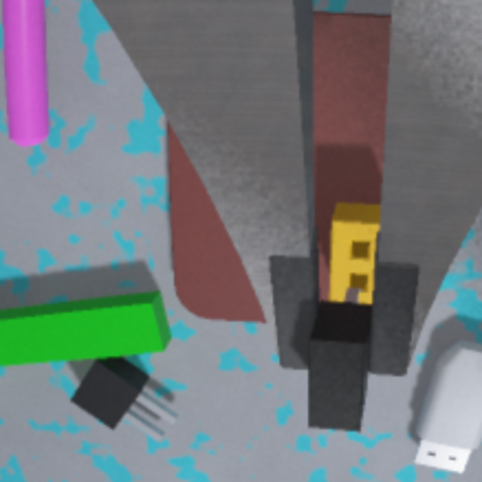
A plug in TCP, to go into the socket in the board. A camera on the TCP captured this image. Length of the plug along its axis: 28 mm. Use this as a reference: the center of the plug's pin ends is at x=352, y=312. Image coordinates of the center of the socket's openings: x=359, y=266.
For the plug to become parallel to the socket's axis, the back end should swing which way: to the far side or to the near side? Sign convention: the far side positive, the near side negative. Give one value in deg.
-1

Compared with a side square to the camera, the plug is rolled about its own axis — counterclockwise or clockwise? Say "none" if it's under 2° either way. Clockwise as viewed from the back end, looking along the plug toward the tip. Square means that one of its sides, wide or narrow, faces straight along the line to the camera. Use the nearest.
counterclockwise

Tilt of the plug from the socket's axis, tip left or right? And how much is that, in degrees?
2° right

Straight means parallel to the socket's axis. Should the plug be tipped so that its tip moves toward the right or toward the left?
Its tip should move toward the left.

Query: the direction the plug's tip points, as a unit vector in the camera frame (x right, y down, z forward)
[0.07, -0.50, 0.86]

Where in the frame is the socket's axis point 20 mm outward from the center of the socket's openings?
x=354, y=302

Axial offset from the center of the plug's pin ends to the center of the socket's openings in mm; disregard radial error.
27.0 mm

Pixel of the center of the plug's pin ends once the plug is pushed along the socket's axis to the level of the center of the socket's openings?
x=359, y=261
